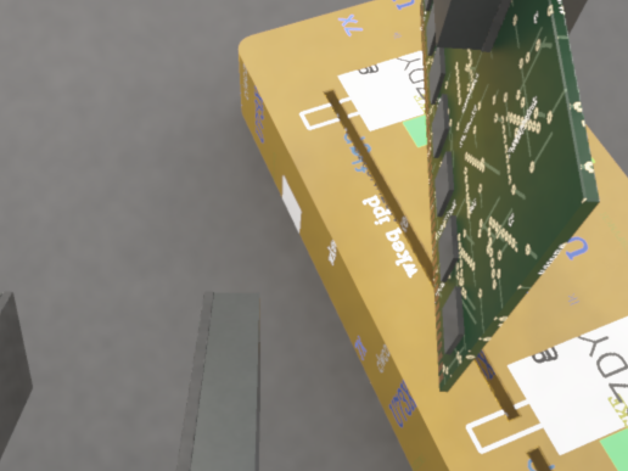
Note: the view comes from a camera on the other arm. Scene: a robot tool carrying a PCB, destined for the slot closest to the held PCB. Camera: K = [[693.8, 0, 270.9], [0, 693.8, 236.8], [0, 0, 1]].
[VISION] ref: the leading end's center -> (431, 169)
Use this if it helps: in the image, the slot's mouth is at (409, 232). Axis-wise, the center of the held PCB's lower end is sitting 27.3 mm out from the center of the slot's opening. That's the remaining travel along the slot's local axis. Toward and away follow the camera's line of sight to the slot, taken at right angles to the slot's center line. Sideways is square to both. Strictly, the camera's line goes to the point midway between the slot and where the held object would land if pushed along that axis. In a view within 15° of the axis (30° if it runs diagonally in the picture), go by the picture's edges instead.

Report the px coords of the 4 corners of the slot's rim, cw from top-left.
(326, 95), (335, 93), (516, 409), (505, 414)

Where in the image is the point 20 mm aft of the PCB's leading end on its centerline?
(453, 110)

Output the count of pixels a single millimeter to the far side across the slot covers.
3.4

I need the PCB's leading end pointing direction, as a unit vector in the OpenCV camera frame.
[-0.01, 0.49, 0.87]

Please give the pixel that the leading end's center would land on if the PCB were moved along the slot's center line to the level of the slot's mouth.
(409, 231)

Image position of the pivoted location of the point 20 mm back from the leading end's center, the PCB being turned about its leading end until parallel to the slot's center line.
(452, 110)

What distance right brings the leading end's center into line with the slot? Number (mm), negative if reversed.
+0.1

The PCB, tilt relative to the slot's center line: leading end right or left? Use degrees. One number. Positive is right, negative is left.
0

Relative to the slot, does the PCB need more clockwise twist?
No.

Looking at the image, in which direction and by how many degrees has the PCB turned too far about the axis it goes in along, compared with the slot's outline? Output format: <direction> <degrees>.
clockwise 25

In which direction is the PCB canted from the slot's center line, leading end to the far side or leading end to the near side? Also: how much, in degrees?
0°
